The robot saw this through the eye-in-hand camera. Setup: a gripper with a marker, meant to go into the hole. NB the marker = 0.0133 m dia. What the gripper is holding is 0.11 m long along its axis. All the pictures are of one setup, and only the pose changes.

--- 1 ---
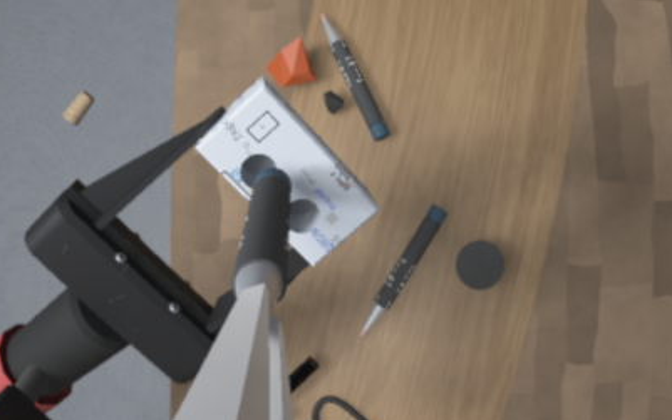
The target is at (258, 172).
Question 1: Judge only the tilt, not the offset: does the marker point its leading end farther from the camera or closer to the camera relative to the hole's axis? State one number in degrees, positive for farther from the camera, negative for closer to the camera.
-0.7
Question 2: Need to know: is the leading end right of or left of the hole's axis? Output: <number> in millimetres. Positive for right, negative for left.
+5
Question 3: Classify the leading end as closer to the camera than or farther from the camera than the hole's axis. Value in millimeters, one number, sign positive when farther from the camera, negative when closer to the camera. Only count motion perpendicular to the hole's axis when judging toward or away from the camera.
+3
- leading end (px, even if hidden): (272, 184)
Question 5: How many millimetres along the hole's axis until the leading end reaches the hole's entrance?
Can't tell exactly when looking along the axis: probably 0 to 17 mm. A side view would help.

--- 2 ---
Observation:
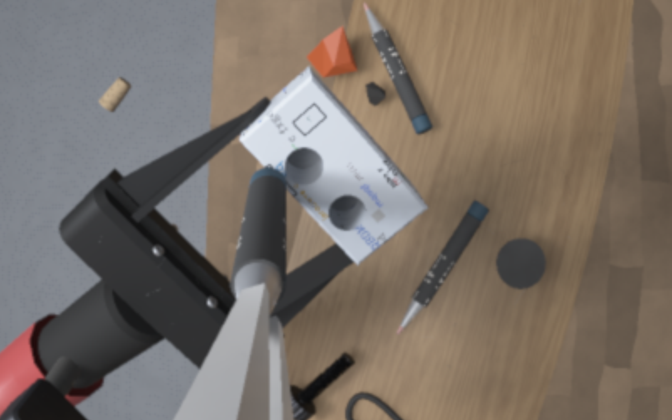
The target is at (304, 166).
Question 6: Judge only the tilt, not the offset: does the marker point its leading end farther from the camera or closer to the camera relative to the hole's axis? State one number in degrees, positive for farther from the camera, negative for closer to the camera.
+0.1
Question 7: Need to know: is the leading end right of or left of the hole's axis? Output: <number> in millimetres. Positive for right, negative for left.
-13
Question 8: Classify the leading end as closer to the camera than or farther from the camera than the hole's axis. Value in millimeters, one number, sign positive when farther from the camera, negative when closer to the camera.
+7
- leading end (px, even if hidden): (268, 184)
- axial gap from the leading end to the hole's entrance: 1 mm

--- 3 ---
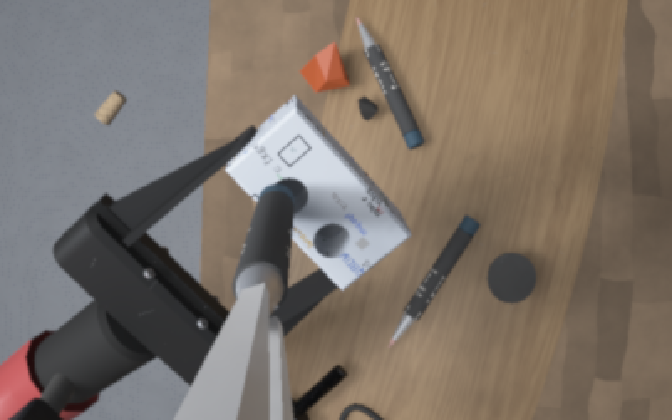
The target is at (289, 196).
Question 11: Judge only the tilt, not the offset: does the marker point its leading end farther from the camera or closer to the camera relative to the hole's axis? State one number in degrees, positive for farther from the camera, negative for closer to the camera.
+3.9
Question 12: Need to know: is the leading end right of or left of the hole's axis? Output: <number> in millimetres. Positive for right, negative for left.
-5
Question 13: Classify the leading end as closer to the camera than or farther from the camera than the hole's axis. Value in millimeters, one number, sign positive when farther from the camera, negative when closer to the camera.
+2
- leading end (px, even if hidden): (276, 201)
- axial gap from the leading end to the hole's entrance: 2 mm

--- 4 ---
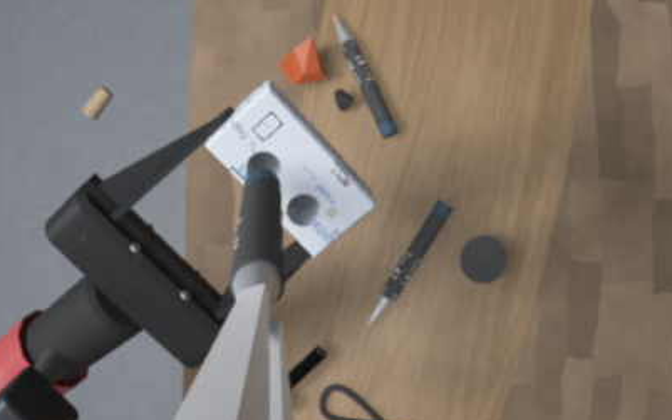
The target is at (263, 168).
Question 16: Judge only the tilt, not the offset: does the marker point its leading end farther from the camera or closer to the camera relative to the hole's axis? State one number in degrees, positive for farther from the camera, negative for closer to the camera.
0.0
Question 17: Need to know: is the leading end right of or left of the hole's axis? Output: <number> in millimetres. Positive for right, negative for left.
0
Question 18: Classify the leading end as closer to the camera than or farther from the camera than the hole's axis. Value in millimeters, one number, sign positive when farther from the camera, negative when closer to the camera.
0
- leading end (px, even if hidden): (262, 186)
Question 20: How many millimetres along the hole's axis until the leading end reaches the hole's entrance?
Can't tell exactly from this far: probably 8 to 34 mm. A closer look would help.

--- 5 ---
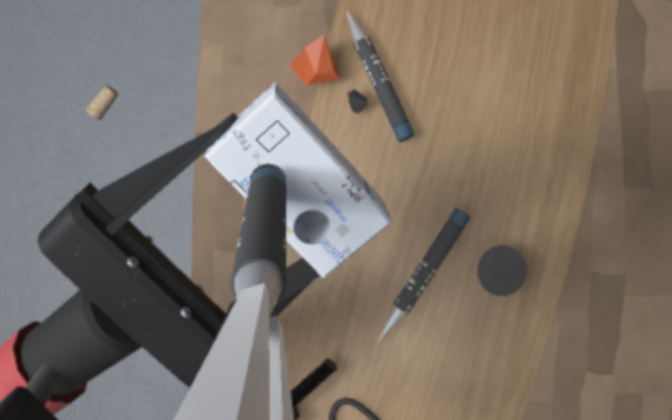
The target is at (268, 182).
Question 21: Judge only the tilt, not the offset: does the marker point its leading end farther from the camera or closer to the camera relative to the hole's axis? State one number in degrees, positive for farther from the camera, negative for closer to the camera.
0.0
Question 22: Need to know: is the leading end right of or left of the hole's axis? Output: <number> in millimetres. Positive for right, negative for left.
0
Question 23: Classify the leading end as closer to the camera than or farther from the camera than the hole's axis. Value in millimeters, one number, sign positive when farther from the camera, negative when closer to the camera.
0
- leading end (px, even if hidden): (268, 183)
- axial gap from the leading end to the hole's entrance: 2 mm

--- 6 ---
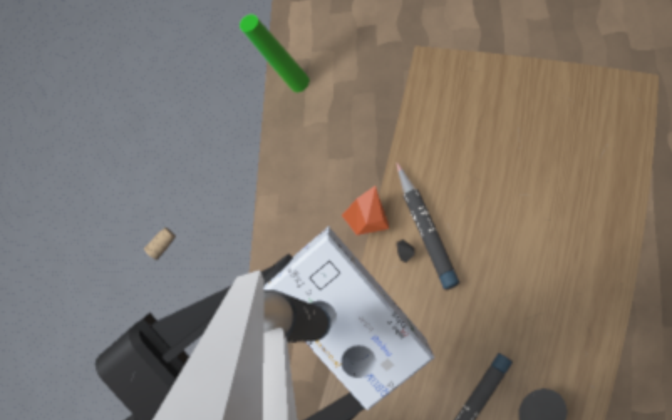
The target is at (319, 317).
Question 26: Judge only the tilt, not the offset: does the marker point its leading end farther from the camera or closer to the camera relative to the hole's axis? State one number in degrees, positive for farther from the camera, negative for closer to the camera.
+15.9
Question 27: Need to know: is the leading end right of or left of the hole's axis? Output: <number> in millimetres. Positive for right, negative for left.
-2
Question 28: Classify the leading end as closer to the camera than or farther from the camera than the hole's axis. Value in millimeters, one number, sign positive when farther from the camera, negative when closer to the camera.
-1
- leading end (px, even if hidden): (313, 323)
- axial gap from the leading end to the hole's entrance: 14 mm

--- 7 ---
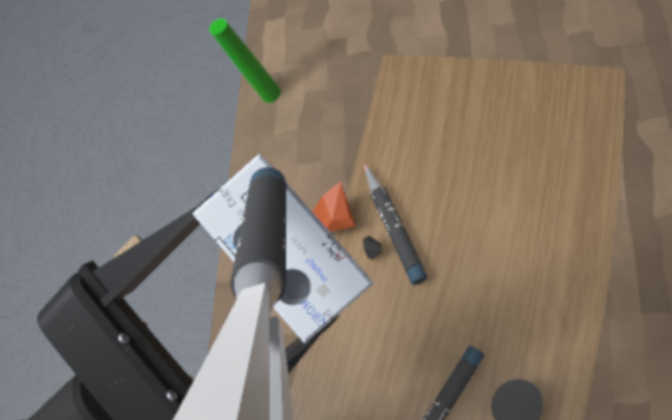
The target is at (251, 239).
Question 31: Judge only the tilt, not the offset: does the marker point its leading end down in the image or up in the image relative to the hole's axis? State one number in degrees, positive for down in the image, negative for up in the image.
-21.0
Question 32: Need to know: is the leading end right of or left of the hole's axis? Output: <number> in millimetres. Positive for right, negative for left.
+8
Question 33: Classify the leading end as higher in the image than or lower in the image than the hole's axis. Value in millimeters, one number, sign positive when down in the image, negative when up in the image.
-20
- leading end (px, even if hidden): (268, 183)
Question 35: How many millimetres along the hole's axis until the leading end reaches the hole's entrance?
Can't tell exactly when looking along the axis: probably 0 to 21 mm. A side view would help.

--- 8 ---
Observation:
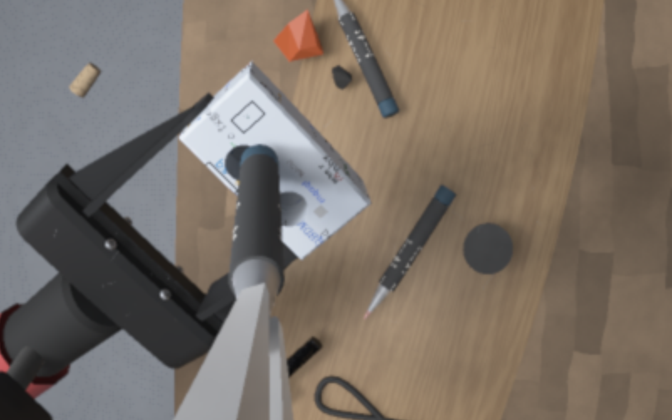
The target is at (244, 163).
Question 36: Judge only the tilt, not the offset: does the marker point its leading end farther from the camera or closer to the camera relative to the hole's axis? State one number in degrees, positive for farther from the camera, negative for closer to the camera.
-2.7
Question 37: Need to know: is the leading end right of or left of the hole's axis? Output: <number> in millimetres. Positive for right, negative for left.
+5
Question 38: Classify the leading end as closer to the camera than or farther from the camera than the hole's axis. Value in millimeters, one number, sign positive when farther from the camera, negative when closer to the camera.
-2
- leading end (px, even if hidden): (259, 160)
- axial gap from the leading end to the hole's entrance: 0 mm
